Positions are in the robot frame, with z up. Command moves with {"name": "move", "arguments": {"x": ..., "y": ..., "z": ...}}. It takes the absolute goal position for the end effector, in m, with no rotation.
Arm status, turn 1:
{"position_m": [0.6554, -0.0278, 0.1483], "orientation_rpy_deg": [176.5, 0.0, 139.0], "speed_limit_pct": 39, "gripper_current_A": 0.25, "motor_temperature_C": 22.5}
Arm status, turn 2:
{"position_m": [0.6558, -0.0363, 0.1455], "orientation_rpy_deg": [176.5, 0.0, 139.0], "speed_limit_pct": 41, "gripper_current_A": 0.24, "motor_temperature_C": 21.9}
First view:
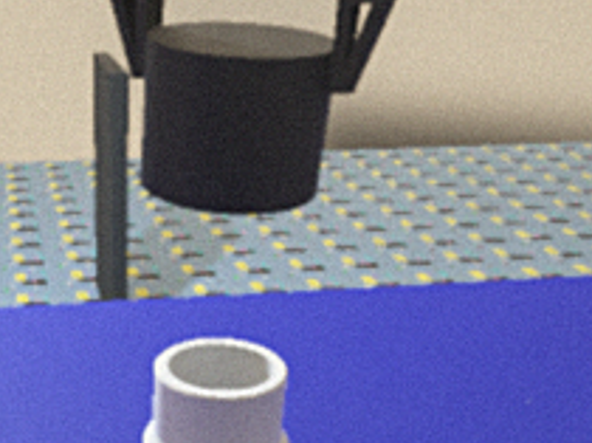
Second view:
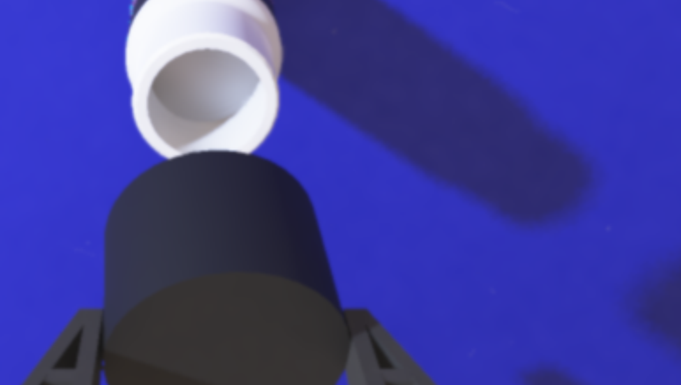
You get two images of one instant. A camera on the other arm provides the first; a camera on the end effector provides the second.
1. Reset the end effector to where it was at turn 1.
{"name": "move", "arguments": {"x": 0.6554, "y": -0.0278, "z": 0.1483}}
